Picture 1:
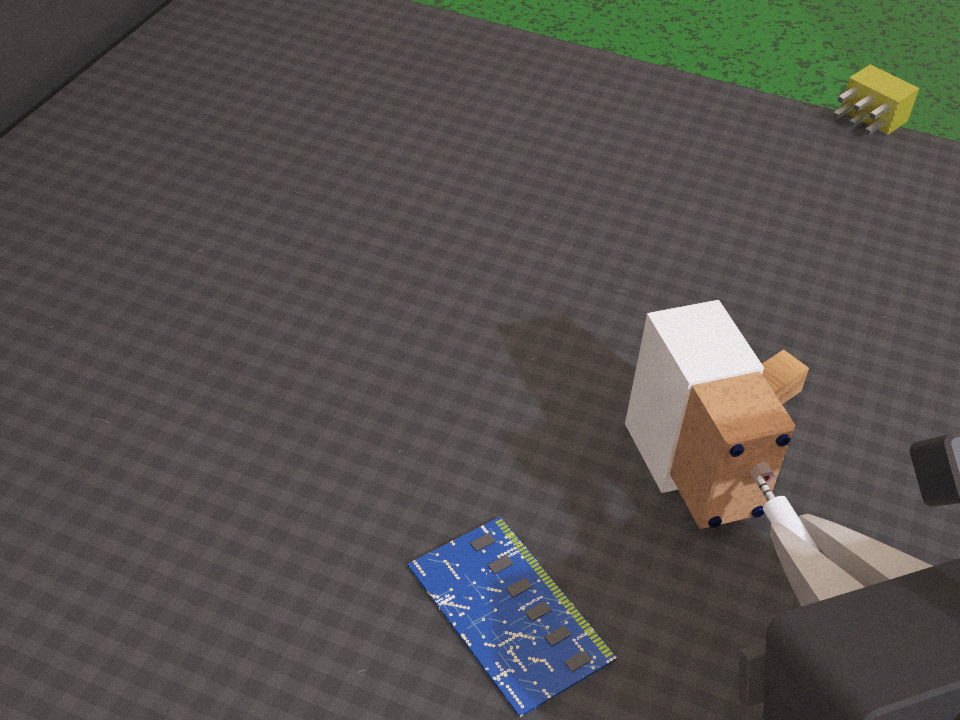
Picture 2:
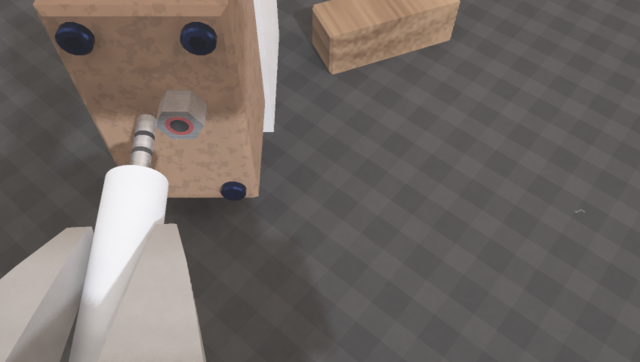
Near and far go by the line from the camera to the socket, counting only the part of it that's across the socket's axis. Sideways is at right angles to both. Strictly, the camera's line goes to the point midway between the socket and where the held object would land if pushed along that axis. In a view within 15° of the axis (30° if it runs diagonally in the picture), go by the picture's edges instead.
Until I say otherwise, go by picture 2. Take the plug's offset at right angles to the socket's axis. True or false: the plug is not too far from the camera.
True
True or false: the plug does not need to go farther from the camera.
False
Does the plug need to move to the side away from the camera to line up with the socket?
Yes
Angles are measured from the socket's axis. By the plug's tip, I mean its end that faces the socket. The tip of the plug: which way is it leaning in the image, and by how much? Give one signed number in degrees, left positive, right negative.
3°
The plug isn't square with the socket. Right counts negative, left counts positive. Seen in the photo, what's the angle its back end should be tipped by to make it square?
3°
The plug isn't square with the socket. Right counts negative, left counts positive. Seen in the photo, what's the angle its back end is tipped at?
-3°
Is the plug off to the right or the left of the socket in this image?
The left
